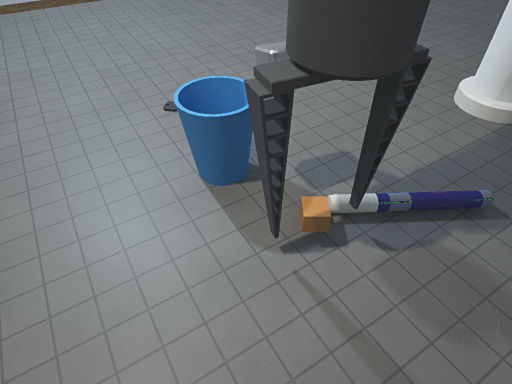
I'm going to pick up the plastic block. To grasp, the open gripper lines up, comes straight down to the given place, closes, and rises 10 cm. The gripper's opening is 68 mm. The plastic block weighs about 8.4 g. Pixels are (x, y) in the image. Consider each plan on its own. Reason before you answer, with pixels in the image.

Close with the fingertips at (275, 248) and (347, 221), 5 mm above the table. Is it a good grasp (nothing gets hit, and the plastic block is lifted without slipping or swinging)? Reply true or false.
Way in: clear.
The fingers overlap it by 15 mm from their tips.
They meet a corner or a slope.
That's too steep for friction to hold.
Answer: false

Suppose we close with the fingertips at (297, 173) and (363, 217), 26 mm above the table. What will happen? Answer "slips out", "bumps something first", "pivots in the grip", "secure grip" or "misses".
Way in: clear.
Between the pads: nothing. They close 7 mm short of it.
Answer: misses
